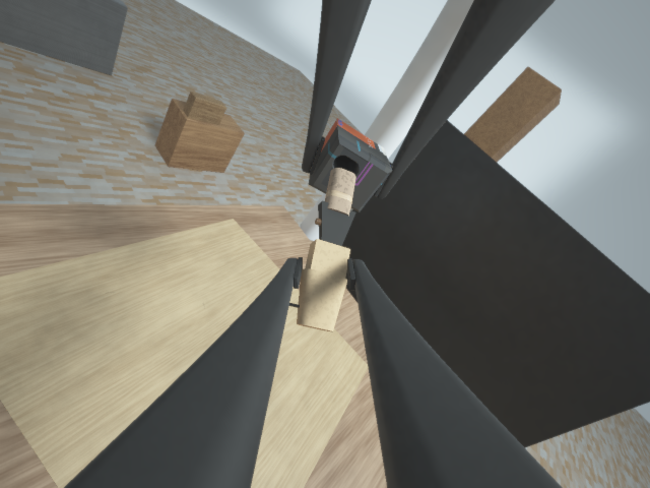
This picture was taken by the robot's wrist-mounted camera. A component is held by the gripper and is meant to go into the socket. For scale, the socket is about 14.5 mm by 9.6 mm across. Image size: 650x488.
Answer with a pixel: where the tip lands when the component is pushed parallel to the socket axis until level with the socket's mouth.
(343, 168)
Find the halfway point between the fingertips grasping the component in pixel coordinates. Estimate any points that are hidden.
(324, 262)
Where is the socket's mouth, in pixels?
(346, 166)
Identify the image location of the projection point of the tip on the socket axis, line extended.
(346, 172)
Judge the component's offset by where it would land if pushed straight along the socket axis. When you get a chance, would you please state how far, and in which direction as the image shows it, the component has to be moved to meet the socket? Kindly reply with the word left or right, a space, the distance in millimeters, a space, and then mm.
right 1.7 mm
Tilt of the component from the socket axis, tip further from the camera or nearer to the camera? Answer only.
nearer
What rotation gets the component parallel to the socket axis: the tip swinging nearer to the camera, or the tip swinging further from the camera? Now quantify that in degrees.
31° further
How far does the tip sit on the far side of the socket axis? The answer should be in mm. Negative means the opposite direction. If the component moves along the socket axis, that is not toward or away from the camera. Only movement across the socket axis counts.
0.8
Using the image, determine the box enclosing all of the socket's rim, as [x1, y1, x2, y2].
[333, 155, 358, 177]
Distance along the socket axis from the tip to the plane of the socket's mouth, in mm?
7.2 mm
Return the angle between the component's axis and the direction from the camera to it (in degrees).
57
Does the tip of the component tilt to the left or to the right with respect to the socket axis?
right
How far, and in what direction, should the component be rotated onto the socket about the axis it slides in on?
6 degrees clockwise
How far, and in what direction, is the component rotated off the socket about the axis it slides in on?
6 degrees counterclockwise
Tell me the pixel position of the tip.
(343, 174)
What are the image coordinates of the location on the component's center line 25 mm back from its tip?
(335, 217)
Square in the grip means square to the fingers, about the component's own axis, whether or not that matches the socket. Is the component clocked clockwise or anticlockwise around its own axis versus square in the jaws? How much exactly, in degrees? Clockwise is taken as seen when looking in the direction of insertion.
21° clockwise
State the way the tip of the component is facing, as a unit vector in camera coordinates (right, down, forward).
[0.18, -0.93, 0.34]
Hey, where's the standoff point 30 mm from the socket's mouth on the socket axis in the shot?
(348, 193)
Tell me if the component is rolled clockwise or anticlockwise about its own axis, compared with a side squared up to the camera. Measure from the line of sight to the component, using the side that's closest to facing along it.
clockwise
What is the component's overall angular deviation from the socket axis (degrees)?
33
